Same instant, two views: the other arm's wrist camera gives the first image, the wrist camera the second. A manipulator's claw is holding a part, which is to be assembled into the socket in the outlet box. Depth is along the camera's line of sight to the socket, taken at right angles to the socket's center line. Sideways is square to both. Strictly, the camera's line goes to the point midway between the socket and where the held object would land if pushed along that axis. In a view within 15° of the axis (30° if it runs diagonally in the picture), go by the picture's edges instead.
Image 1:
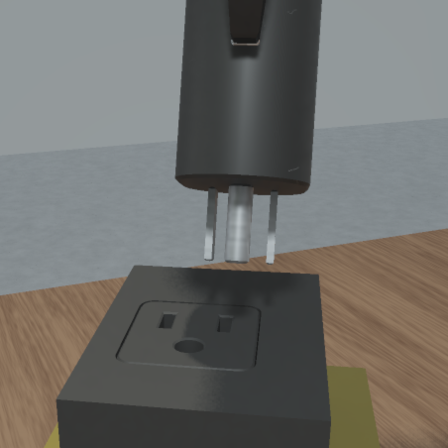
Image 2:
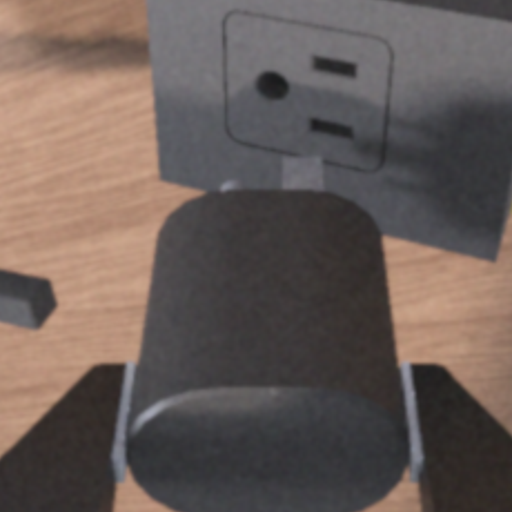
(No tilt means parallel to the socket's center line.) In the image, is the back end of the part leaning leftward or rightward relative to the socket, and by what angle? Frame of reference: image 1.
Rightward, 3°
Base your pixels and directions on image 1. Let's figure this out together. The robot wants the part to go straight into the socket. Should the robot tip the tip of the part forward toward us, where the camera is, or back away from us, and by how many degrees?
Back away from us, 20 degrees.
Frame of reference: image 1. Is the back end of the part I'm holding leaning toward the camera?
No.
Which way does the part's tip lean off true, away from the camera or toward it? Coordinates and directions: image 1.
Toward
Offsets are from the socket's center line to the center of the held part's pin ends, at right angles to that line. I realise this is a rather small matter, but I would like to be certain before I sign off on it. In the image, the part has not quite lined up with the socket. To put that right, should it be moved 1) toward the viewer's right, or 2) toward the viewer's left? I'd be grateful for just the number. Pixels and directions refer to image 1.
2
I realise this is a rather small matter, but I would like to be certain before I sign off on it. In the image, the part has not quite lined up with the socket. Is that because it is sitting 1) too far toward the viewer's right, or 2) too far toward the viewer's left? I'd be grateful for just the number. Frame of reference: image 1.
1
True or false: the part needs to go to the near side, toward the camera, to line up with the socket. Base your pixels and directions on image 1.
False
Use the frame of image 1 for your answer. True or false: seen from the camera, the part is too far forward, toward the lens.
True
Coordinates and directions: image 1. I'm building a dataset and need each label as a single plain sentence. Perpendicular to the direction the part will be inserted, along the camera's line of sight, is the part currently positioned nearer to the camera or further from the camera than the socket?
It is positioned nearer to the camera.
